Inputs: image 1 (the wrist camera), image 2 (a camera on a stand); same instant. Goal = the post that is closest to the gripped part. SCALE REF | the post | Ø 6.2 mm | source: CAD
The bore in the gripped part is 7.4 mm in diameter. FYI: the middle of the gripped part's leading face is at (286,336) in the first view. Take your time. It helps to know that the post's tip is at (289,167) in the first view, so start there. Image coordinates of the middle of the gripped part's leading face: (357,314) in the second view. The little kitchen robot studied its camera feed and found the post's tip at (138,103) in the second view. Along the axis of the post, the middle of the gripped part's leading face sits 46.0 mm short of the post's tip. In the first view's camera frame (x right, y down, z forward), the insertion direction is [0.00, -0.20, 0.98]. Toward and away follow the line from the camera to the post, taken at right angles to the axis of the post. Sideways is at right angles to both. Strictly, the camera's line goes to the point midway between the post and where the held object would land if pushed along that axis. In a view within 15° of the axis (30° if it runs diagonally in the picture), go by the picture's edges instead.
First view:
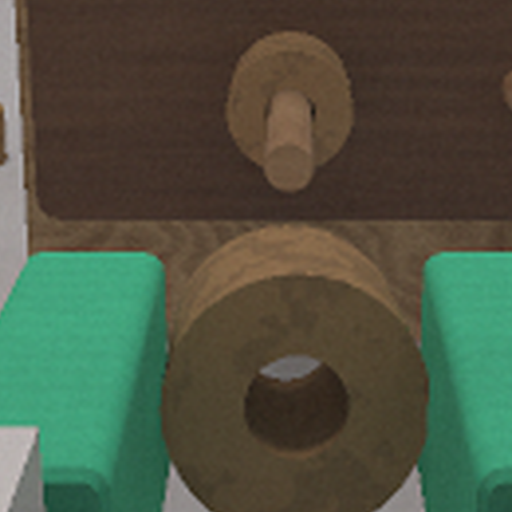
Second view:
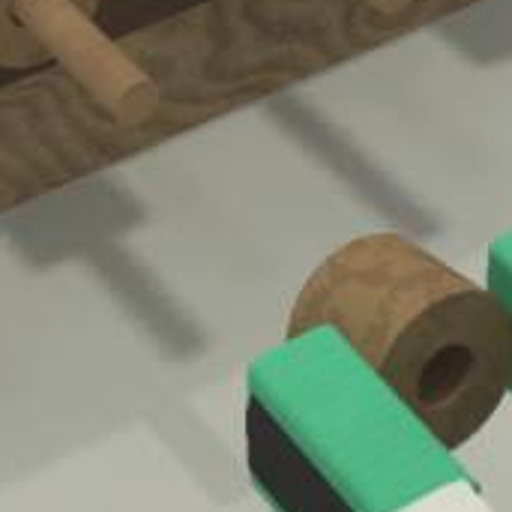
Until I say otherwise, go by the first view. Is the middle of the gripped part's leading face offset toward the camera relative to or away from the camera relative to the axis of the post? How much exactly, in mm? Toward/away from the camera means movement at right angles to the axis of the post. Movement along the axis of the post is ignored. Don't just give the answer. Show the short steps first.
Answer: The first view: leading end at (286,336), post at (289,167)
The second view: leading end at (357,314), post at (138,103)
Let g be the gap along the axis, d the offset away from the first view's camera, and s the offset to the right in the first view
s ≈ 0.0 mm
In the first view it looks 14.1 mm out along the axis: 0.32 g + 0.95 d = 14.1
In the second view it looks 32.2 mm out along the axis: 0.71 g + 0.61 d + 0.36 s = 32.2
Solving: g = 45.9 mm, d = -0.6 mm
Final answer: 0.6 mm toward

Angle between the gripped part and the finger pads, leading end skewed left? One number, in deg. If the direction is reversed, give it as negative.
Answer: 3

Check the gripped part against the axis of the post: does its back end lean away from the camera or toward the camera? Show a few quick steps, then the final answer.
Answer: If it were straight, the gripped part would be seen about 27° from end-on
It's seen about 19° from end-on
Its back end leans 27 - 19 = 8° toward the camera, so its leading end points away from the camera
Final answer: Toward
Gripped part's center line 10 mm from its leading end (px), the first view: (293,382)
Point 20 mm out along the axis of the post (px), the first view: (288,226)
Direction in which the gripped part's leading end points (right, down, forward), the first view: [-0.05, -0.06, 1.00]
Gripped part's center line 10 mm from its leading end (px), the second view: (416,356)
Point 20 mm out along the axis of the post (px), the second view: (227,190)
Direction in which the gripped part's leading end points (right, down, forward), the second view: [-0.56, -0.36, 0.75]
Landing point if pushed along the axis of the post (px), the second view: (138,100)
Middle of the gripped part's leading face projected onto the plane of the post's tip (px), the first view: (289,163)
